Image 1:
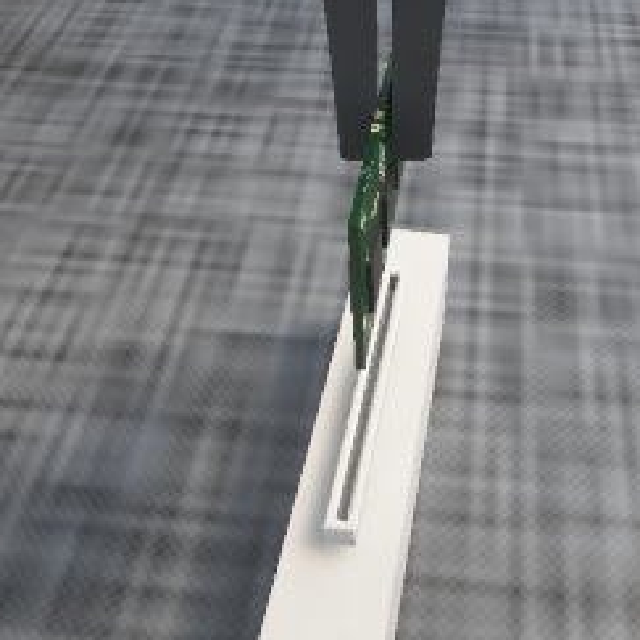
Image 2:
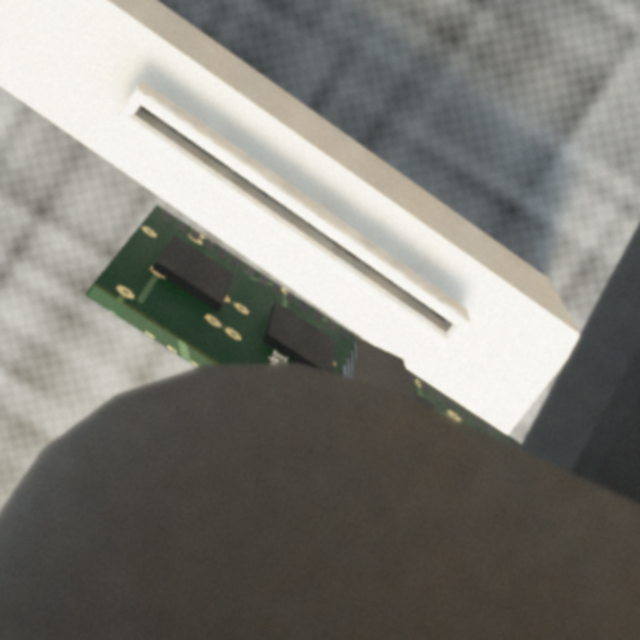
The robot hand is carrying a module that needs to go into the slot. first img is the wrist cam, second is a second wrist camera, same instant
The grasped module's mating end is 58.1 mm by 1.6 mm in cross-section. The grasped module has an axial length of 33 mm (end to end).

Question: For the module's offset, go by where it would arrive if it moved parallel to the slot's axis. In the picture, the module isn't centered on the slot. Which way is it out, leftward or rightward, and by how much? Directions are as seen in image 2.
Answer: Rightward, 8.9 mm
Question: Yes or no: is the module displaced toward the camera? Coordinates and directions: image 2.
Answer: No
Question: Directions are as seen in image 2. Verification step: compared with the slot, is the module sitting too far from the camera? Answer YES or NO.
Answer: YES
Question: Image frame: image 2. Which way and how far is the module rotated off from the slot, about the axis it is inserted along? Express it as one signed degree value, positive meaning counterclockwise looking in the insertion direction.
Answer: +2°
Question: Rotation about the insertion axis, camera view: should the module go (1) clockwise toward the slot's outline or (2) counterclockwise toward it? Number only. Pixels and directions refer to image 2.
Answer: 1
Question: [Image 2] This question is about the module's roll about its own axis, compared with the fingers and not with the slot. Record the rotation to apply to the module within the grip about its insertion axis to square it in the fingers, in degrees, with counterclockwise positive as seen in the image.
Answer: +8°
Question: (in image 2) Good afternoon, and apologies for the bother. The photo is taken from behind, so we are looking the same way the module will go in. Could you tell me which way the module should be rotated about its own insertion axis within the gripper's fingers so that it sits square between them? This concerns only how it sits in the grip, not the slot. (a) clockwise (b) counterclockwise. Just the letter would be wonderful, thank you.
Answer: b
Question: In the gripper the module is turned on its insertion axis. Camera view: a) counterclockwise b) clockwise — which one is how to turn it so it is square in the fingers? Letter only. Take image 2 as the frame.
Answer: a
